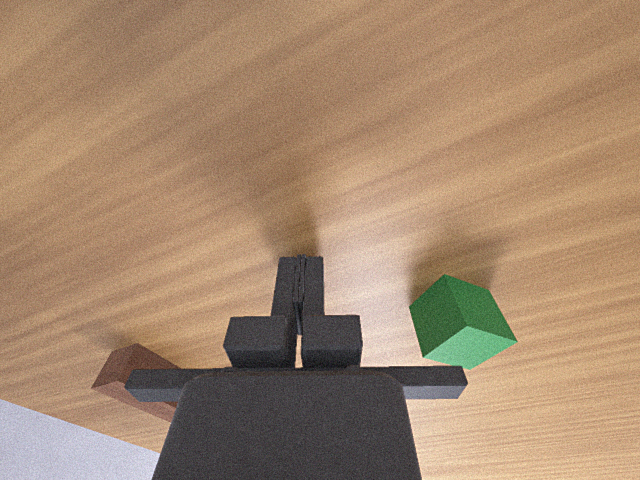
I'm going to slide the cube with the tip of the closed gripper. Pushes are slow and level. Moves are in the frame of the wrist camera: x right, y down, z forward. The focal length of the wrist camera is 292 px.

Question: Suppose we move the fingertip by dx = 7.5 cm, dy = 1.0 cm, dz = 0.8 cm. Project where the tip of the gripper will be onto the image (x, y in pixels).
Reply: [465, 292]

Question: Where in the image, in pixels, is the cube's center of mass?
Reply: [457, 322]

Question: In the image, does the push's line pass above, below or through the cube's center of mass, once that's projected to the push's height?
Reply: Above it

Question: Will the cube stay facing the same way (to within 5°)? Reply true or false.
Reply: false

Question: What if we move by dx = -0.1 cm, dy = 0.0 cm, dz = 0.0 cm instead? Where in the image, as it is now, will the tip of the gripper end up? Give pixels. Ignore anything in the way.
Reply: [300, 272]

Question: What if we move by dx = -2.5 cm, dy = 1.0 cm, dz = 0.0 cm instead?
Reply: [245, 296]

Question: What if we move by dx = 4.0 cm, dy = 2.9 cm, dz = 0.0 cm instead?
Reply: [394, 338]

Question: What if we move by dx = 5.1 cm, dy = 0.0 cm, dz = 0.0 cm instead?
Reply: [420, 272]
